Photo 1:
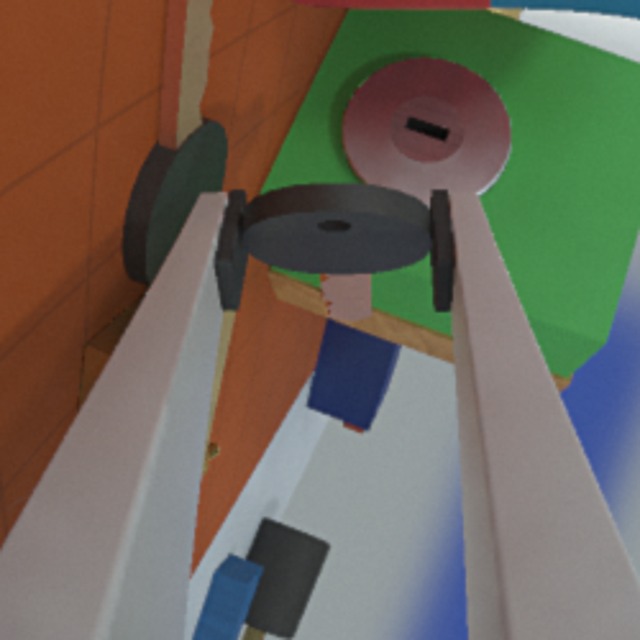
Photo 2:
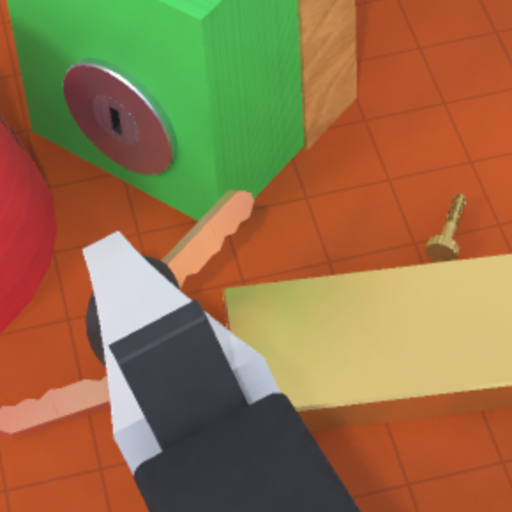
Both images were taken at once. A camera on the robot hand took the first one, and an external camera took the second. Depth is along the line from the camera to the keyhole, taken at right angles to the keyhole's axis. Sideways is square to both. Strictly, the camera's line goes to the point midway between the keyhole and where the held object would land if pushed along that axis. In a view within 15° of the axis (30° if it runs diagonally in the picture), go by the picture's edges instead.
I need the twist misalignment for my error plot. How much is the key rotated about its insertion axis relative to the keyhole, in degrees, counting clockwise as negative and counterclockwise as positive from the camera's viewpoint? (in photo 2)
21°
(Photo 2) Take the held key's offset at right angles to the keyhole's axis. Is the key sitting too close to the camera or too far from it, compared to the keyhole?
Too close
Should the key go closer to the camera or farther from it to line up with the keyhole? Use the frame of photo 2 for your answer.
Farther
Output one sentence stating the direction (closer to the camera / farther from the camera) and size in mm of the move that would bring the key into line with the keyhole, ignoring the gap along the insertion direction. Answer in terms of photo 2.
Move it 20 mm farther from the camera.
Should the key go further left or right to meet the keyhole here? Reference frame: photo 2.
left
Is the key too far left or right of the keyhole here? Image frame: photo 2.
right
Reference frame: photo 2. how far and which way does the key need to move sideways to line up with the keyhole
32 mm left
